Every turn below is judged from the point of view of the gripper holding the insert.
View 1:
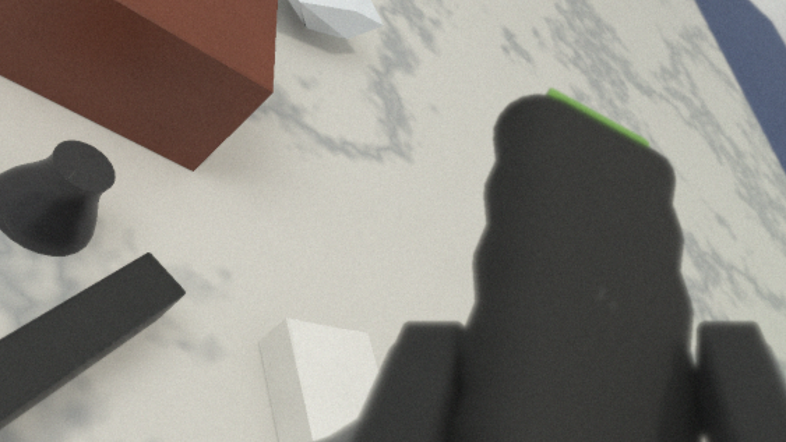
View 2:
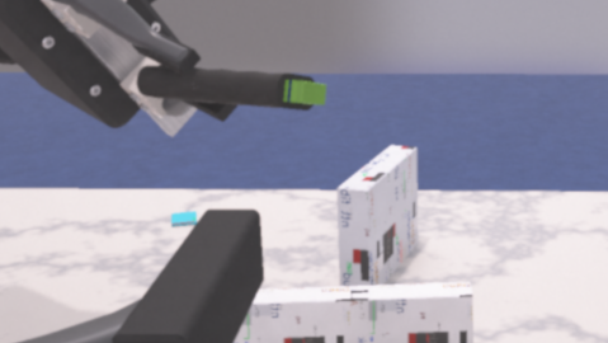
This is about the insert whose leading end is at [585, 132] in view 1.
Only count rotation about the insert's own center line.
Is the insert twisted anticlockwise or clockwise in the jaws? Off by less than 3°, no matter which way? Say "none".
clockwise
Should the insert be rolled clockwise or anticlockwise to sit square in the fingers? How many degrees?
32° anticlockwise
